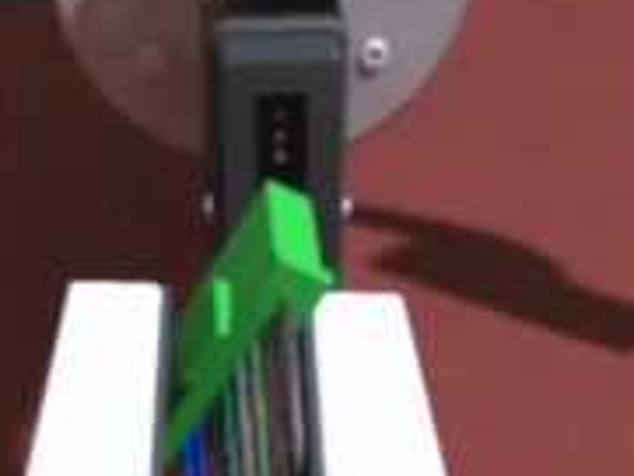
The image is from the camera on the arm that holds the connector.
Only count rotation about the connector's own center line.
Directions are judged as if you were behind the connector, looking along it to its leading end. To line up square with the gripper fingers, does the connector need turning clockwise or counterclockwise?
counterclockwise

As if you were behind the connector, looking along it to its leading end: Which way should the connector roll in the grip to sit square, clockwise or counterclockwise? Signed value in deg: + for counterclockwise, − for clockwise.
26

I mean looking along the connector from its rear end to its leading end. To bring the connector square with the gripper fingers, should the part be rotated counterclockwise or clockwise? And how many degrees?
26° counterclockwise

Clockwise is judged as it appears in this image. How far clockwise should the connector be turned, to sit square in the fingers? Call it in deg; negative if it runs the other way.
-26
